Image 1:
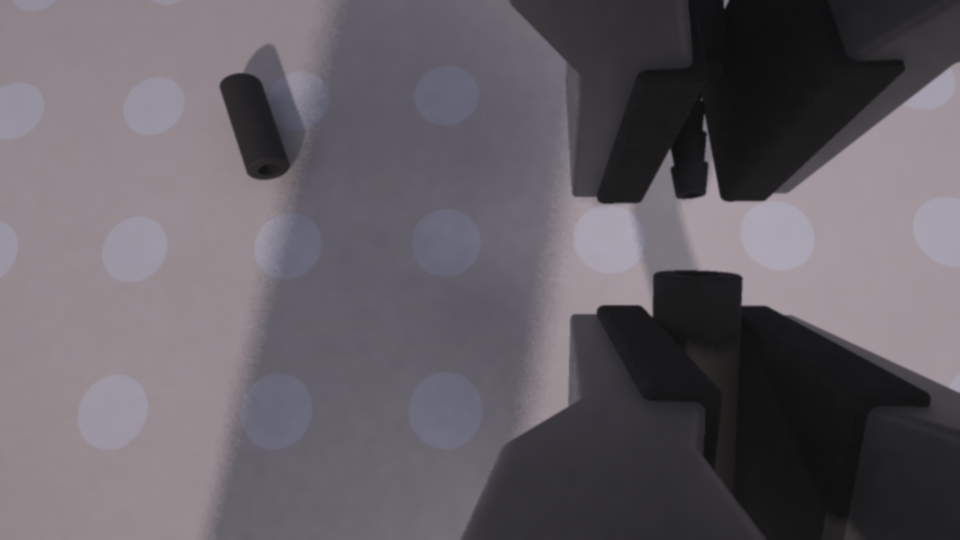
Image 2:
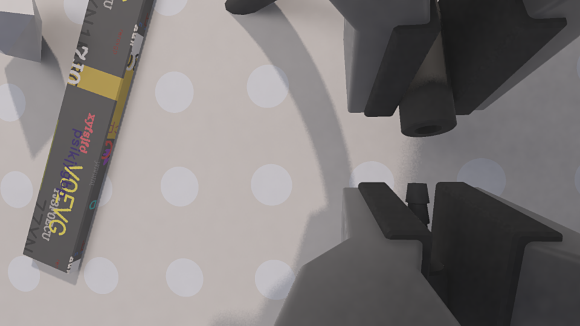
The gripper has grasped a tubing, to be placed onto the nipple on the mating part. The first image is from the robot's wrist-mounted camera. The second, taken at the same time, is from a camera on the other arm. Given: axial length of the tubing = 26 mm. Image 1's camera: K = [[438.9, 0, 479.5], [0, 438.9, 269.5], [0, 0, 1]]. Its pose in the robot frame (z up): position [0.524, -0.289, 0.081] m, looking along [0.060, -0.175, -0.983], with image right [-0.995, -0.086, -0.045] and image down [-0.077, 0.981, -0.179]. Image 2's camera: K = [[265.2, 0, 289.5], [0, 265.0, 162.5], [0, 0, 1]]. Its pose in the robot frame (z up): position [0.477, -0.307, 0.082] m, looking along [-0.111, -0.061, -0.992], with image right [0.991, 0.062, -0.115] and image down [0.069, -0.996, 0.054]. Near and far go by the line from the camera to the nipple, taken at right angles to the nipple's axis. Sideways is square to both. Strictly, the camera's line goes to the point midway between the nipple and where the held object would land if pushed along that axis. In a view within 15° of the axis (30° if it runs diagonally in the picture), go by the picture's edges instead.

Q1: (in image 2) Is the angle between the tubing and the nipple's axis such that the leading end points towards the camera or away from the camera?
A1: towards

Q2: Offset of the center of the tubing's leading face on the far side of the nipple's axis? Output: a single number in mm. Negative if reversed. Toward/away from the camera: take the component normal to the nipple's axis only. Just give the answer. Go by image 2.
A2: -2.6

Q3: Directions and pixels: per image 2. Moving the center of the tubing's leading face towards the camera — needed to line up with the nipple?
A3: no

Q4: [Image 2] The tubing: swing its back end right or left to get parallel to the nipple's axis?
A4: right

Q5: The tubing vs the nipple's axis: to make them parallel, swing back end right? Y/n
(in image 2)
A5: yes
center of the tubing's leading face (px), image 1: (696, 273)
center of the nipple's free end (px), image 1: (690, 195)
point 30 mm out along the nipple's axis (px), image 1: (702, 413)
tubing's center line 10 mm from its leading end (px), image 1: (693, 347)
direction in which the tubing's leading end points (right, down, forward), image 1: [-0.02, -1.00, -0.10]
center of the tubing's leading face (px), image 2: (428, 129)
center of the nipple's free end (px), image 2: (417, 183)
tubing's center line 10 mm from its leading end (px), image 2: (423, 87)
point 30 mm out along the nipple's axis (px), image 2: (415, 50)
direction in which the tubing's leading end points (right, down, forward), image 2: [-0.01, 0.97, -0.22]
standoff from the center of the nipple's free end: 11.6 mm
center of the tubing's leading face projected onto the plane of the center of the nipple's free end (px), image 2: (428, 184)
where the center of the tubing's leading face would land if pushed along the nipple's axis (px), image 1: (691, 188)

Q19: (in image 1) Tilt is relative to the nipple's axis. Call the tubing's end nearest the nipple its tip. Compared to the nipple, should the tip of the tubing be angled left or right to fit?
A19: Left.

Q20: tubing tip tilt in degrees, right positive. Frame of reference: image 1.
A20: 4
